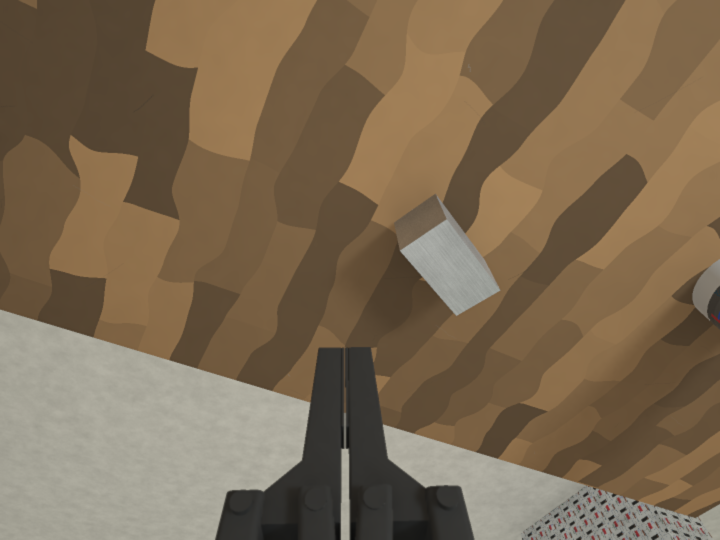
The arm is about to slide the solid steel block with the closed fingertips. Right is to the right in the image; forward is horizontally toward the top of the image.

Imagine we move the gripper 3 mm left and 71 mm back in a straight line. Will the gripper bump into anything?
No
